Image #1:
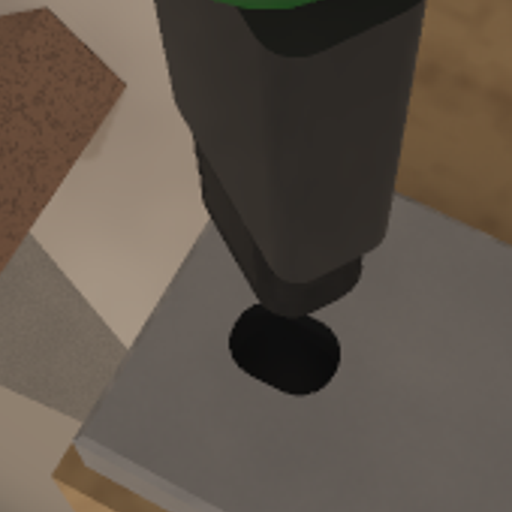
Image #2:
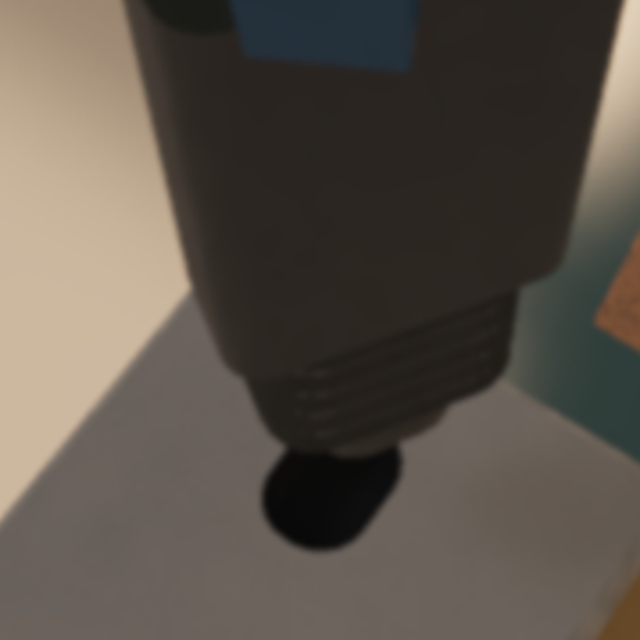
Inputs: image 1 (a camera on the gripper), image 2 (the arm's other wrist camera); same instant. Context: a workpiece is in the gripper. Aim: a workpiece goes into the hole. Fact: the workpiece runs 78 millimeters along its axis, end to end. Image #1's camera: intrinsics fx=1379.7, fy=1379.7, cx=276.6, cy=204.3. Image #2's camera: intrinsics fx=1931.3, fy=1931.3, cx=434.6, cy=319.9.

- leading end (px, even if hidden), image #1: (282, 263)
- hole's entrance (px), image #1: (284, 347)
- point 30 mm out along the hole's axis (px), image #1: (279, 220)
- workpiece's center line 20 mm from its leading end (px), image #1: (278, 161)
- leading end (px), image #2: (376, 405)
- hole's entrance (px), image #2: (332, 479)
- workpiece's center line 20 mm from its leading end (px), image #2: (377, 259)
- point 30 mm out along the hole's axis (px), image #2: (322, 287)
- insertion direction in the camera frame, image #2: [-0.03, 0.44, 0.90]
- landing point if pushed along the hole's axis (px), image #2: (375, 484)
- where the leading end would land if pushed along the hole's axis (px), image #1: (284, 318)
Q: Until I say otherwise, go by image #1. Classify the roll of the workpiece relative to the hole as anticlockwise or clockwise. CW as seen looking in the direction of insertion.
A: clockwise
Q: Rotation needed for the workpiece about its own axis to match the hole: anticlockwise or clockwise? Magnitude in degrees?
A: anticlockwise, 33°
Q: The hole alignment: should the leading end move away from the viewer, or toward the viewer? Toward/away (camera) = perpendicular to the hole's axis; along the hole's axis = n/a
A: toward
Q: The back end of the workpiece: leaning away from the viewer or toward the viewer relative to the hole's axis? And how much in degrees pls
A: 0°
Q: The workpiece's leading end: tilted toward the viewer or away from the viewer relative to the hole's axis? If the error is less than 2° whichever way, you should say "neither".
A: neither
